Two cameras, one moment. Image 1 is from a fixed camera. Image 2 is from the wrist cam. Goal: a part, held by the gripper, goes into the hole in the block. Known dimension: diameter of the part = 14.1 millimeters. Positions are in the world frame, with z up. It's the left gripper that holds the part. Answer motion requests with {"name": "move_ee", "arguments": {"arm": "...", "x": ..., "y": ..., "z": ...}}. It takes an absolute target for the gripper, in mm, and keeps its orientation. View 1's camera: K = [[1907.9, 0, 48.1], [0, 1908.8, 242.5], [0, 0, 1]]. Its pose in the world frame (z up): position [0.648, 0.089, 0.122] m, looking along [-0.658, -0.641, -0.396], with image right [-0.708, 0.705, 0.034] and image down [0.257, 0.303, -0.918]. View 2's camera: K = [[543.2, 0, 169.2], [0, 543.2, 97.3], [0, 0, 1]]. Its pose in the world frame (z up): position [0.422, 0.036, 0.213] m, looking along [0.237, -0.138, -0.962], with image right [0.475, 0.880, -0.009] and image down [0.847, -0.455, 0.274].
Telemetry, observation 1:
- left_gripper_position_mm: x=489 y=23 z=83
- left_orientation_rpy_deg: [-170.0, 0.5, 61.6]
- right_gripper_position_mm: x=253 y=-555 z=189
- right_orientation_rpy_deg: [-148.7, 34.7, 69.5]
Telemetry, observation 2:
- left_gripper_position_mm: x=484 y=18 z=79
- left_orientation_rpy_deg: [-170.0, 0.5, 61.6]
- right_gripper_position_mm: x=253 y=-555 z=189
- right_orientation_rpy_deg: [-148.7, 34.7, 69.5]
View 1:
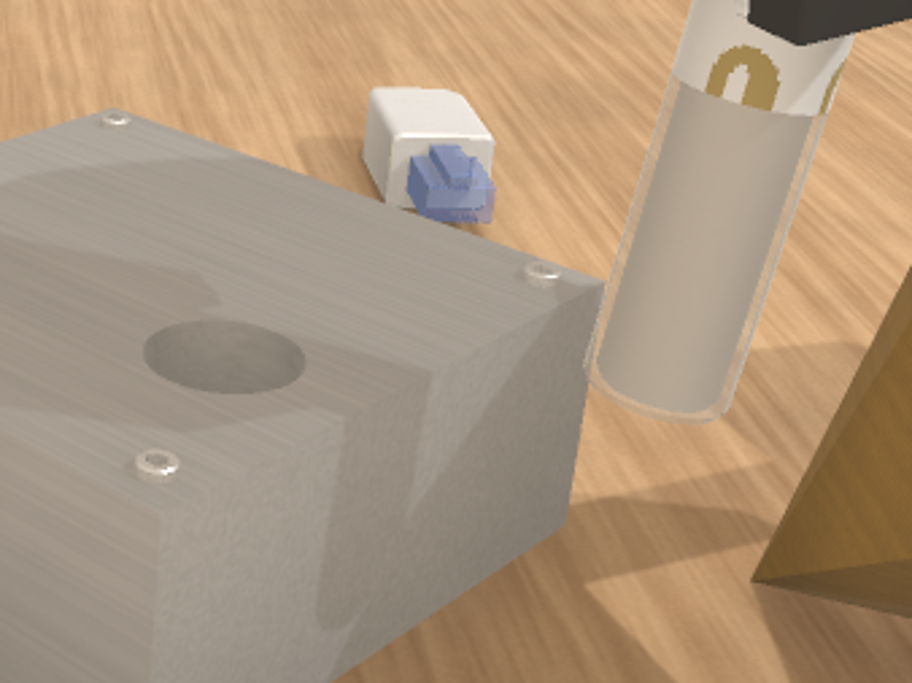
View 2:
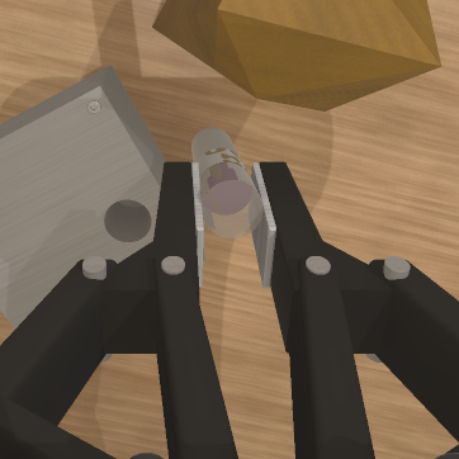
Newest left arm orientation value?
[-170.0, 0.5, 61.6]
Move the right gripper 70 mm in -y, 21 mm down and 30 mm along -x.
{"name": "move_ee", "arguments": {"arm": "right", "x": 223, "y": -625, "z": 168}}
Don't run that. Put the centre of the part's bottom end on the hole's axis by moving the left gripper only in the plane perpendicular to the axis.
{"name": "move_ee", "arguments": {"arm": "left", "x": 498, "y": -24, "z": 79}}
